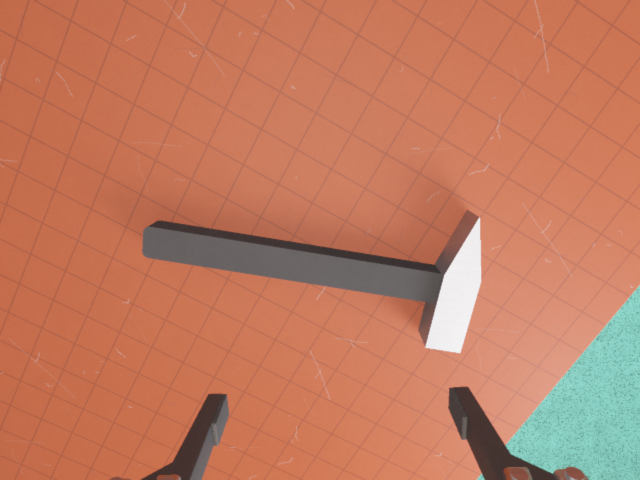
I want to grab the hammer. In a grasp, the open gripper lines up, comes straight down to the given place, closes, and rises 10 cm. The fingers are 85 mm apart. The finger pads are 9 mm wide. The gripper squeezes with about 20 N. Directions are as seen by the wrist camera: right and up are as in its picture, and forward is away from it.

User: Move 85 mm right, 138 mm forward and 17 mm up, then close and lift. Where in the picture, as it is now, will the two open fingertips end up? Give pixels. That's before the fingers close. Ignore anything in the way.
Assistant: [388, 304] and [507, 300]

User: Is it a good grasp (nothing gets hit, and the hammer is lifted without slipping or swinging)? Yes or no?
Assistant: Yes

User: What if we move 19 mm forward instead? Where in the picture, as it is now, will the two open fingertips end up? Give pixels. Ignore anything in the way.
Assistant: [237, 386] and [434, 380]

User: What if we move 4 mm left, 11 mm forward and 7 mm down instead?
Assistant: [224, 410] and [429, 404]
